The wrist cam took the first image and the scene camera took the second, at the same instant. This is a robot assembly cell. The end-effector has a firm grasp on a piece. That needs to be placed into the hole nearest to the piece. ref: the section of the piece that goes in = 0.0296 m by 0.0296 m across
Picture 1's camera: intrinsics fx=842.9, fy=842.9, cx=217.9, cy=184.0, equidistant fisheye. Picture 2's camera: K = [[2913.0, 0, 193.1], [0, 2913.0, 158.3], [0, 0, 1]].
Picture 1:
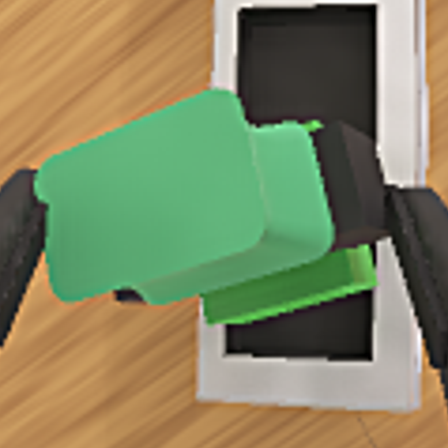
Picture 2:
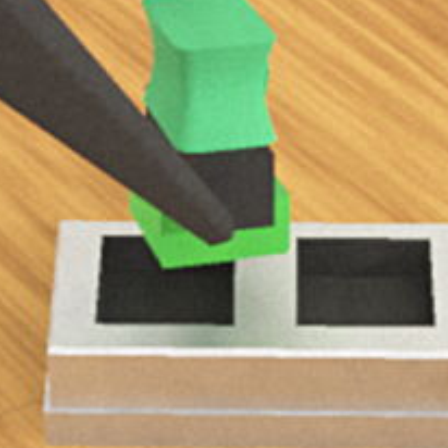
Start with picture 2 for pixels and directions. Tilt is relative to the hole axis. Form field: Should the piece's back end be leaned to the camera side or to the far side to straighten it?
The back end should be leaned 15° to the camera side.

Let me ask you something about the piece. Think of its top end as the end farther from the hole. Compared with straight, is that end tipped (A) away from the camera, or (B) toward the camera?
A

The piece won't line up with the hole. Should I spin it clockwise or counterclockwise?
Spin it 16° clockwise.

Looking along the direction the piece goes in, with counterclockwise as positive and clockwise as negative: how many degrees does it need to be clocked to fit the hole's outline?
-16°

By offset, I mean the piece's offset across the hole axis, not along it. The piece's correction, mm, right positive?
-10 mm

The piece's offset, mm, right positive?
10 mm

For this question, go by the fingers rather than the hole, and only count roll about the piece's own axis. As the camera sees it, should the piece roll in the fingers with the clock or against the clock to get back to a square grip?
with the clock

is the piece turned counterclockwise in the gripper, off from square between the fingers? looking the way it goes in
yes

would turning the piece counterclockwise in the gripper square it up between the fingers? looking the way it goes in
no
